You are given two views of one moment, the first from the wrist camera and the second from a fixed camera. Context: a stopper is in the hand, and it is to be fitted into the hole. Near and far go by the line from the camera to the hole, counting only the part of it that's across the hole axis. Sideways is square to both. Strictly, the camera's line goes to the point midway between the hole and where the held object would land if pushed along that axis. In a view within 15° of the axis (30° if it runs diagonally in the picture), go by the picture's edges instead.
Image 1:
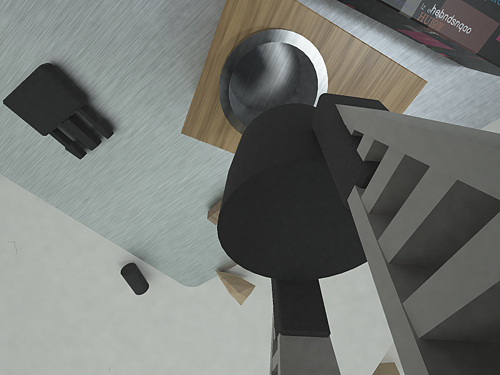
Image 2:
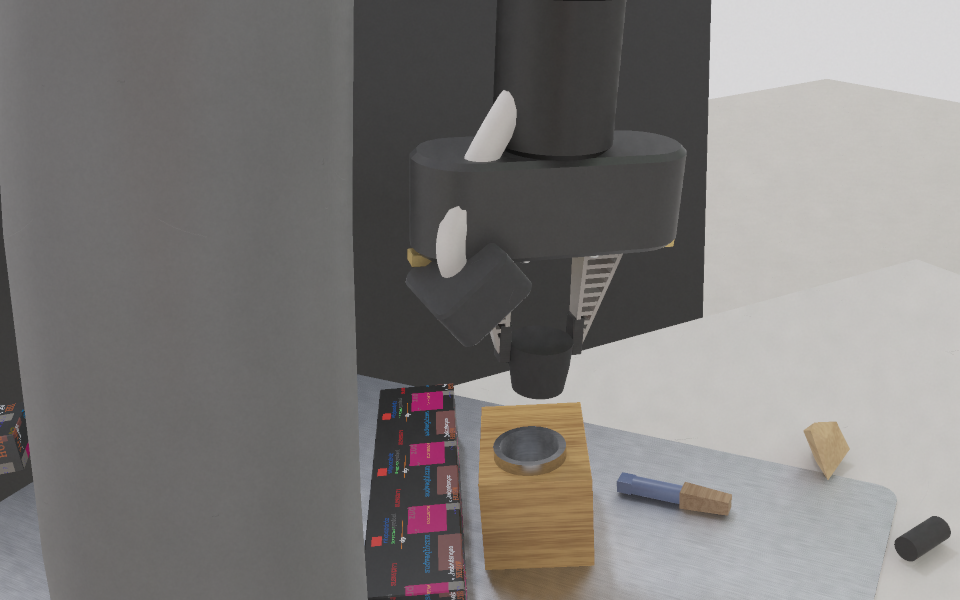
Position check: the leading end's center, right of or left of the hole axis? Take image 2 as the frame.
Right

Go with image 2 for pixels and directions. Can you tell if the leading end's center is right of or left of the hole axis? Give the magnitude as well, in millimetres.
Right, 5.7 mm

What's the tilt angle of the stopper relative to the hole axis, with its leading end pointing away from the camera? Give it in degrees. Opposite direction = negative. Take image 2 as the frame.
+1.1

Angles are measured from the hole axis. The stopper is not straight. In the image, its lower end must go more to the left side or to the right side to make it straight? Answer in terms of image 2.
right

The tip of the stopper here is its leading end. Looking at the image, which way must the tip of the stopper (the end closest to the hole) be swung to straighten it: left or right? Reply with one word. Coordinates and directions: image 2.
right

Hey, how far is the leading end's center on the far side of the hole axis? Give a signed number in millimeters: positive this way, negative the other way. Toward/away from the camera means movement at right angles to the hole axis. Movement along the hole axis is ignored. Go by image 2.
+2.5
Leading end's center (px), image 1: (289, 153)
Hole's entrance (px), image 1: (273, 92)
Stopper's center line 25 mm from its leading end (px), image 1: (306, 226)
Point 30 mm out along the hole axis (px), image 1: (290, 125)
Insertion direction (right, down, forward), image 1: [-0.07, -0.57, 0.82]
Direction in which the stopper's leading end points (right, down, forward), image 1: [-0.01, -0.64, 0.77]
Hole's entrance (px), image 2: (529, 445)
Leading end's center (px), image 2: (537, 386)
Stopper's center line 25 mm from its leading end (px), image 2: (540, 342)
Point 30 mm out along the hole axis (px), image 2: (526, 394)
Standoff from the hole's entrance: 33.1 mm
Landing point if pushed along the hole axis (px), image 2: (540, 442)
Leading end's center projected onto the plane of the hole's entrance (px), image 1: (272, 110)

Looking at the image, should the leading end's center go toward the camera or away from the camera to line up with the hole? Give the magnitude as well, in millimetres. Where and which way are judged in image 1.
Toward, 5.5 mm

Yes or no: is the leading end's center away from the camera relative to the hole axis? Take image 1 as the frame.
Yes
